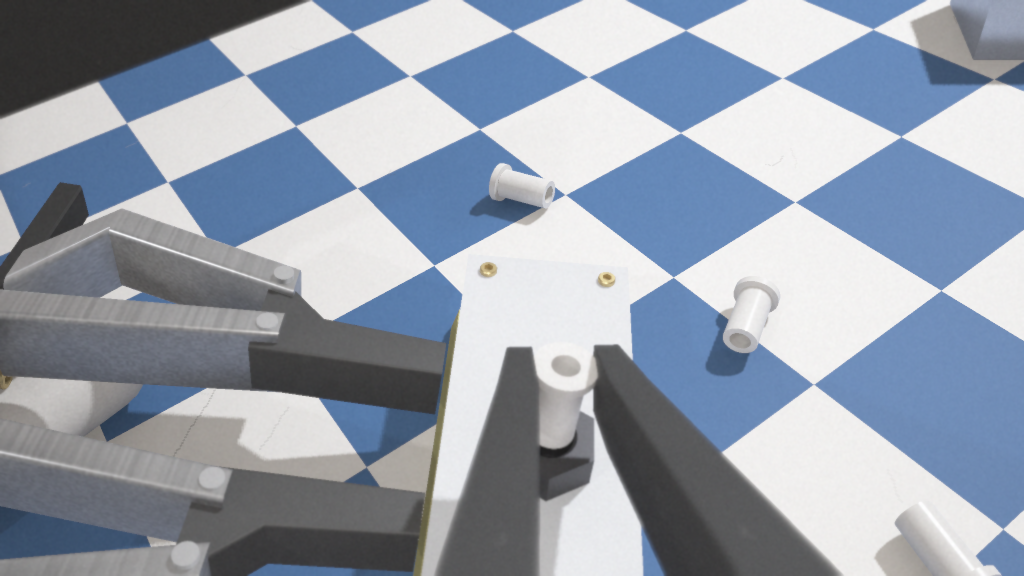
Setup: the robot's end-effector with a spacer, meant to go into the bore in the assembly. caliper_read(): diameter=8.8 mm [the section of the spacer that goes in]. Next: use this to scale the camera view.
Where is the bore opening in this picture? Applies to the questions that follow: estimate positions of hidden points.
(551, 435)

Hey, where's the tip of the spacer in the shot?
(551, 430)

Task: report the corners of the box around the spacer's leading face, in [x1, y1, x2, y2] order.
[528, 412, 573, 448]

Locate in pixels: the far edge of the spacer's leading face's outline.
(553, 412)

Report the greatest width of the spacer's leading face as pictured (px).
46 px

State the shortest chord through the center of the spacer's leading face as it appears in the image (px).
35 px

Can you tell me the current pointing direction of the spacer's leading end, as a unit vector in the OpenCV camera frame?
[-0.11, 0.75, 0.65]

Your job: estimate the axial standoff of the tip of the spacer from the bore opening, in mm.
2 mm

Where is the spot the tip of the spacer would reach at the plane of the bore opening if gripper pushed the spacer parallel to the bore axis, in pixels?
(550, 435)

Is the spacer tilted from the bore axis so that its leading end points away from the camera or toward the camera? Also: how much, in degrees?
Toward, 5°

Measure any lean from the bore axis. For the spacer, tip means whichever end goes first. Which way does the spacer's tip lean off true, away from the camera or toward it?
Toward

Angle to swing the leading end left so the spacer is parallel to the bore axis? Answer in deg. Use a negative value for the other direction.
-3

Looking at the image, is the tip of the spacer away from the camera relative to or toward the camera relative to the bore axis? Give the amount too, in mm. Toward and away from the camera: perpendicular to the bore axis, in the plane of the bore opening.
0 mm

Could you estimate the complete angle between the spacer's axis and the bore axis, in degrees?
6°
